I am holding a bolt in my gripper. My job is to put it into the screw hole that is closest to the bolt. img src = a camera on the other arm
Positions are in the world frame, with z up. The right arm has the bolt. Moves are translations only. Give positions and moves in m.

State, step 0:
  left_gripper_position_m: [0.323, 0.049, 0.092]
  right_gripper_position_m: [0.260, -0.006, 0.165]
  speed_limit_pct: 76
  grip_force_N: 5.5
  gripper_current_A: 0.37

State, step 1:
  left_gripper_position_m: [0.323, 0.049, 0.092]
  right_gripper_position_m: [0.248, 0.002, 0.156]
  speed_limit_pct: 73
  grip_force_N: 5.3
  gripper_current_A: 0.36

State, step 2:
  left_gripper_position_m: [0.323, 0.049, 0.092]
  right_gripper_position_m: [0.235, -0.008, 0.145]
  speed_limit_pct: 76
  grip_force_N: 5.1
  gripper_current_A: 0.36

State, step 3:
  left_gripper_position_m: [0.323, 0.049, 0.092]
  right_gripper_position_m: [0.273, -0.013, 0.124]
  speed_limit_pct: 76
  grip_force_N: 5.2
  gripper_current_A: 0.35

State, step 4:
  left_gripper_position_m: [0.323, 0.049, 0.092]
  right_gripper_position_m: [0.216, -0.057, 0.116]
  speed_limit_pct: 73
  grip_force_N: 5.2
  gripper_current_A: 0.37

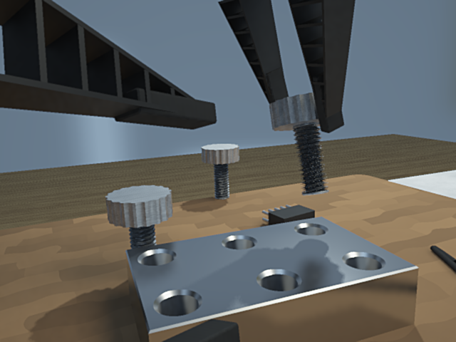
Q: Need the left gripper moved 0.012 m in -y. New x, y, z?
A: [0.323, 0.037, 0.092]
